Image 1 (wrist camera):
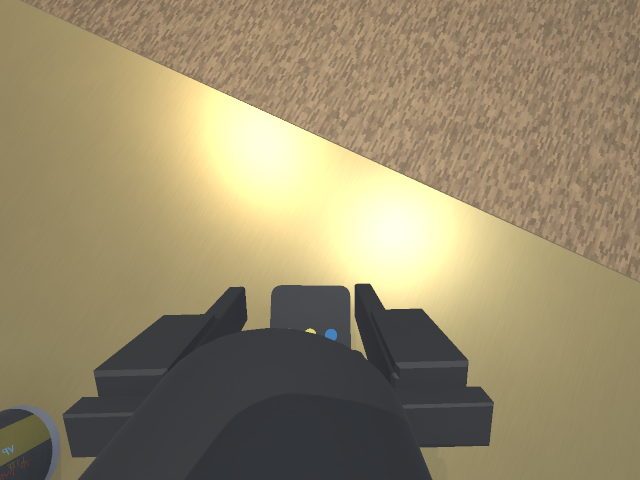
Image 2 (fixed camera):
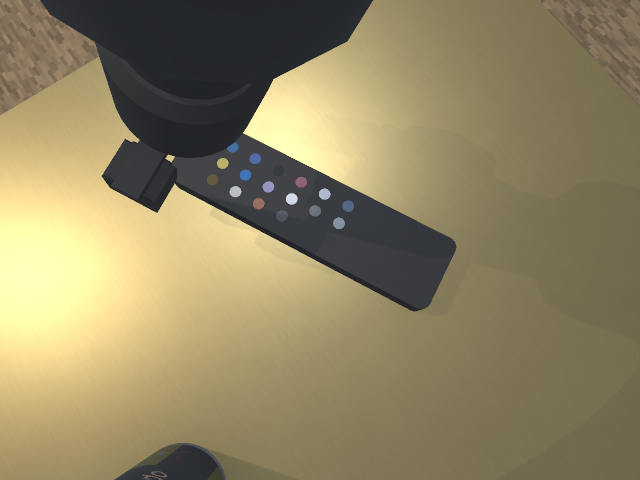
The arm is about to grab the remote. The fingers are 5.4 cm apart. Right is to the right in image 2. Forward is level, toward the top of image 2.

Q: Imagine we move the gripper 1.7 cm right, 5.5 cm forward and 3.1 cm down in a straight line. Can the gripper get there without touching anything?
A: No.
